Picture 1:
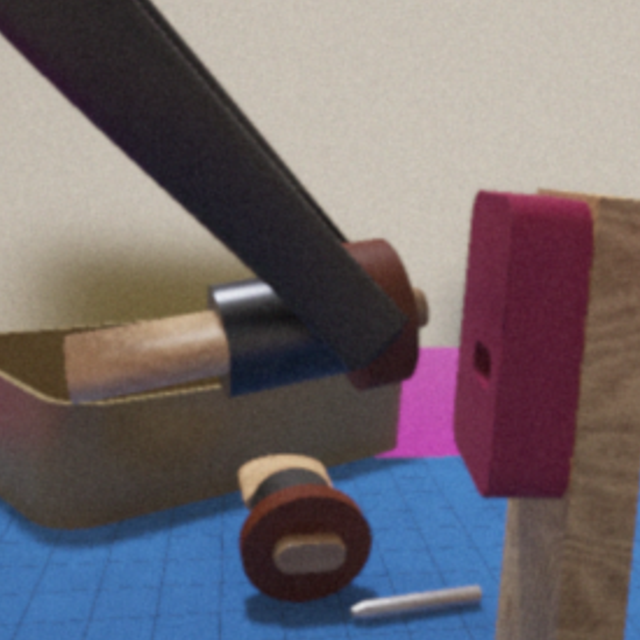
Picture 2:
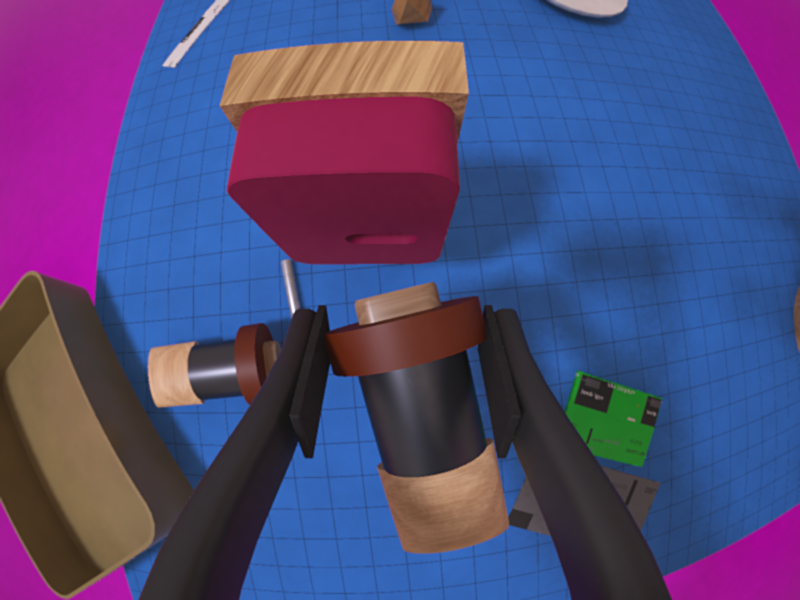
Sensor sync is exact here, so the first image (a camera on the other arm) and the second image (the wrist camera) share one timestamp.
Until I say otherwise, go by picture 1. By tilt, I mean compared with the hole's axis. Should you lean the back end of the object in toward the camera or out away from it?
away
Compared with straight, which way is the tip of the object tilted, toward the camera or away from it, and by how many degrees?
Away from the camera, 11.6°
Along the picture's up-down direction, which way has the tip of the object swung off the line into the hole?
Upward
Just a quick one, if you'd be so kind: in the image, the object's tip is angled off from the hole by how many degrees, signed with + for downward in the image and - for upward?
-13.7°
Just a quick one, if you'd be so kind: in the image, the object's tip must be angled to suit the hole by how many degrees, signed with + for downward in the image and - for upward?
+13.7°
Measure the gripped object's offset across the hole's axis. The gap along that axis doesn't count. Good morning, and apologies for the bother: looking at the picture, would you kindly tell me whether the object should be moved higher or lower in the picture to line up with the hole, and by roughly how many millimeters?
Lower, by 14.7 mm
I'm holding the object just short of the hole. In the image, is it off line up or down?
up
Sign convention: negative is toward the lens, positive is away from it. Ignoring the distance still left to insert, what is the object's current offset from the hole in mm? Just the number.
-7.8
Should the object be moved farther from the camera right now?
Yes
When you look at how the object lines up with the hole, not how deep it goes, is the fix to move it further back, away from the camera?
Yes
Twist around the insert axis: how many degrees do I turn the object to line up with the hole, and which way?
2.5°, clockwise
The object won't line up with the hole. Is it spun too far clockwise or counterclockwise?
It's spun 2.5° too far counterclockwise.
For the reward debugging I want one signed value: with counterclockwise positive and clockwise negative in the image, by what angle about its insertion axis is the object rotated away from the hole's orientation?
2.5°
